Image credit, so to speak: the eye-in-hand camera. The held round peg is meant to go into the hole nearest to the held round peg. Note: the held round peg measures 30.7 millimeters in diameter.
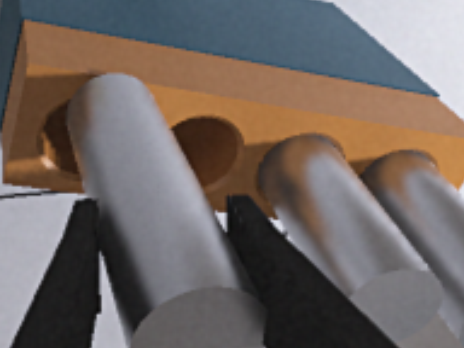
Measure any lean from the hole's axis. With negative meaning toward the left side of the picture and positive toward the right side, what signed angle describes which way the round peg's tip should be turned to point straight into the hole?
+3°

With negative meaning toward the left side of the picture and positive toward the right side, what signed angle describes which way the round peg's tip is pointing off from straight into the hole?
-3°

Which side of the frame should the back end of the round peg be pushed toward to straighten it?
Left

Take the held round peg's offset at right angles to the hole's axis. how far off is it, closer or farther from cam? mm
closer, 8.3 mm

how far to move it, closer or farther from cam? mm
farther, 8.3 mm

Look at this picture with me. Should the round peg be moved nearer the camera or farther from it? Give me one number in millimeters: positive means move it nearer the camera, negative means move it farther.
-8.3 mm

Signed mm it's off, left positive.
-10.2 mm

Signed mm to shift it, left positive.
10.2 mm

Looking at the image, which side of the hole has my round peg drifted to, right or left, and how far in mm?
Right, 10.2 mm
